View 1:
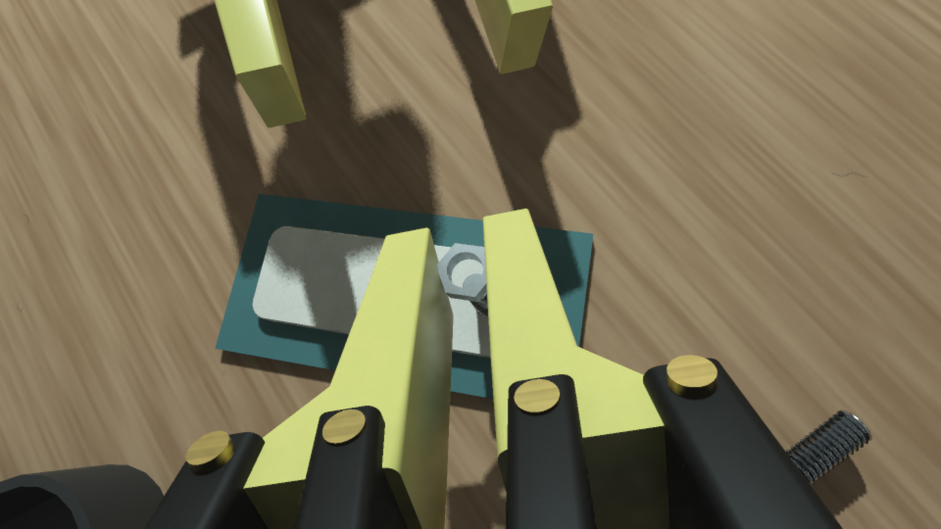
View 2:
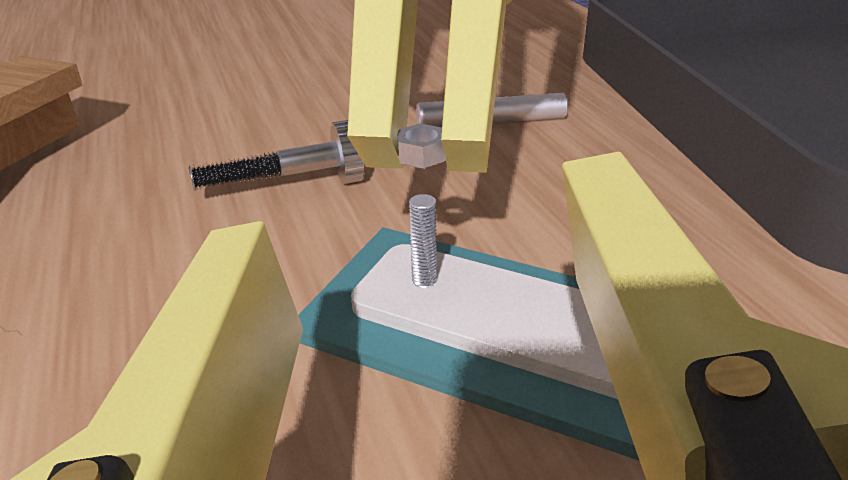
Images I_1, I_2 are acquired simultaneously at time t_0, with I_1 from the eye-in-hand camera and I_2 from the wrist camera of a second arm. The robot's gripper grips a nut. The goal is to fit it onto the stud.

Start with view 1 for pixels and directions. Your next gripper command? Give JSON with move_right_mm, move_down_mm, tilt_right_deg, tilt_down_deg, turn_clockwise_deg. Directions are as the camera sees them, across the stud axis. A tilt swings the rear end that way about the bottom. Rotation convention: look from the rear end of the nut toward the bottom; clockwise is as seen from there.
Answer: {"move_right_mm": -0.1, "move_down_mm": -0.3, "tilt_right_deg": 0, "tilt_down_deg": 0, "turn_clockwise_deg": 0}
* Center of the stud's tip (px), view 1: [475, 286]
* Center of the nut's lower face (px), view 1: [468, 276]
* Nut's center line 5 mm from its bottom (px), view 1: [464, 269]
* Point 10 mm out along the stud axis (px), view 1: [468, 275]
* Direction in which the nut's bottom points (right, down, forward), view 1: [0.15, 0.27, 0.95]
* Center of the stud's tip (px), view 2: [422, 200]
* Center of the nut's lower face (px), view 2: [421, 156]
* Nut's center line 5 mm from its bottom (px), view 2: [421, 135]
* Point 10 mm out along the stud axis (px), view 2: [421, 159]
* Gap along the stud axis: 0.0106 m
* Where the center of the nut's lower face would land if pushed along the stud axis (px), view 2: [422, 200]
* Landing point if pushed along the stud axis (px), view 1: [476, 287]
